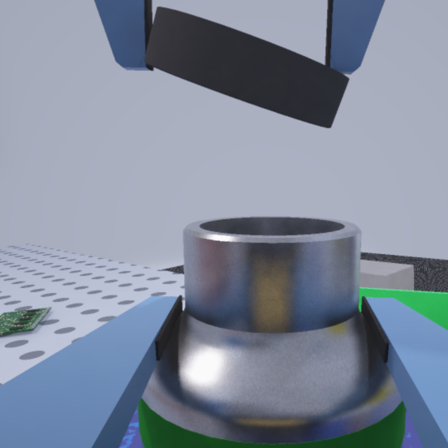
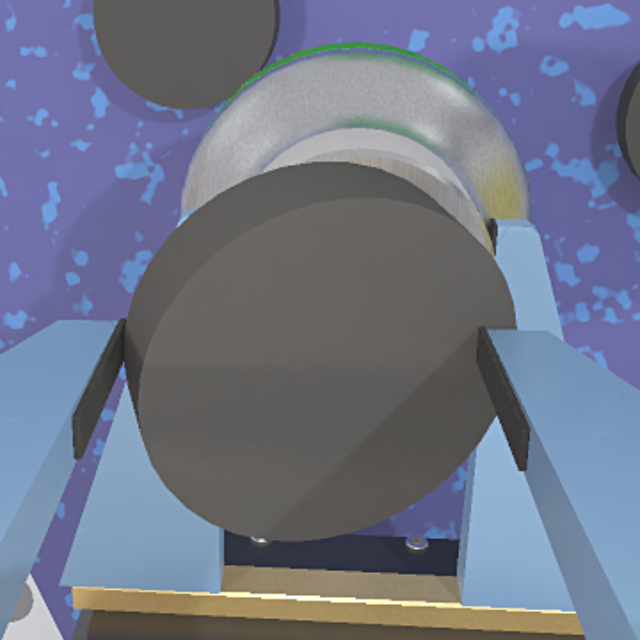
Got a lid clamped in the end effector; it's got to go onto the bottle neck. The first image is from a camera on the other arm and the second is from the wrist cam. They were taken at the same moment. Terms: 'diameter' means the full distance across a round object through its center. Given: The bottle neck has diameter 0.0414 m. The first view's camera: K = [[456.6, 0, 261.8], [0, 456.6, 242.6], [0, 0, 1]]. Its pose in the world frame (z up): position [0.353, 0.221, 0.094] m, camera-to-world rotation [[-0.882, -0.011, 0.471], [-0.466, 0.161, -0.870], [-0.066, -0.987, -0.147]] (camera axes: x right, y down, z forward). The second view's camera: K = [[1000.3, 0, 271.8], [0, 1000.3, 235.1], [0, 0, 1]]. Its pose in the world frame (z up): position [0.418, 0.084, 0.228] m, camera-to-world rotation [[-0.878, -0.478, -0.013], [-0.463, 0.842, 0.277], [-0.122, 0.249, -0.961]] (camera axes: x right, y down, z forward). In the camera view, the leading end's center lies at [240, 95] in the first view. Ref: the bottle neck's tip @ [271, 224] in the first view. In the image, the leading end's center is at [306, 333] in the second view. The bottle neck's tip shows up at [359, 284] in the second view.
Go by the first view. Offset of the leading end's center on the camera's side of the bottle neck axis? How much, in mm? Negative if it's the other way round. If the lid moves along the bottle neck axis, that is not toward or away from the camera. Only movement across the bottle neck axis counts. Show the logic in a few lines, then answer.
The first view: leading end at [240, 95], bottle neck at [271, 224]
The second view: leading end at [306, 333], bottle neck at [359, 284]
Let g be the gap along the axis, d the offset away from the first view's camera, and s the offset to the right in the first view
s ≈ -7.3 mm
In the first view it looks 30.0 mm out along the axis: 0.99 g + 0.13 d = 30.0
In the second view it looks 5.4 mm out along the axis: 0.32 g - 0.94 d + 0.09 s = 5.4
Solving: g = 29.8 mm, d = 3.7 mm
Answer: -3.7

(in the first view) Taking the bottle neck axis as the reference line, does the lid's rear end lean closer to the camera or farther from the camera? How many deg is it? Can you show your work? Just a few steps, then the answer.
If it were straight, the lid would be seen about 98° from end-on
It's seen about 88° from end-on
Its rear end leans 98 - 88 = 10° closer to the camera, so its leading end points farther from the camera
Answer: closer, 10°

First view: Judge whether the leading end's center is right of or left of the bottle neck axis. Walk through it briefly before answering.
Leading end at [240, 95], bottle neck at [271, 224]
Gap along the axis ≈ 29.8 mm
Pushed straight on, it lands at [241, 222]
Its miss has a component of 30.6 px left
Scale that way ≈ 4.18 px/mm
Offset = 30.6 / 4.18 = 7.3 mm
Answer: left

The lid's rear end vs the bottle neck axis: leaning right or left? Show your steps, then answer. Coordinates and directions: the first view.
Leading end at [240, 95]
10 mm back along its center line: [253, 51]
If it were straight, that would be at [239, 50]
The difference has a component of 14.2 px right
At about 4.41 px/mm, that's 14.2 / 4.41 = 3.2 mm
Its rear end leans asin(3.2 / 10) = 19° that way, so its leading end points left
Answer: right

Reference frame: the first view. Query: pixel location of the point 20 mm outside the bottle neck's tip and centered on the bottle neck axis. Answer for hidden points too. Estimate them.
[272, 137]

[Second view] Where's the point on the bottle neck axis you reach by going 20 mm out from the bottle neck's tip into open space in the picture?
[363, 332]

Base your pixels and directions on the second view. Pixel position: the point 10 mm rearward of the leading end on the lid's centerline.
[332, 376]

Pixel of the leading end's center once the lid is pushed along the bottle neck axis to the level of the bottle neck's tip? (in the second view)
[310, 261]

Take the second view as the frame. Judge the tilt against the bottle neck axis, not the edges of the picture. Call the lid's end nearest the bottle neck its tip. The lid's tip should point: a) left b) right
b

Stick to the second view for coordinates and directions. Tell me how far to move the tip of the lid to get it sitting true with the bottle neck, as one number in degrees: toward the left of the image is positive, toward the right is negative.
-19°
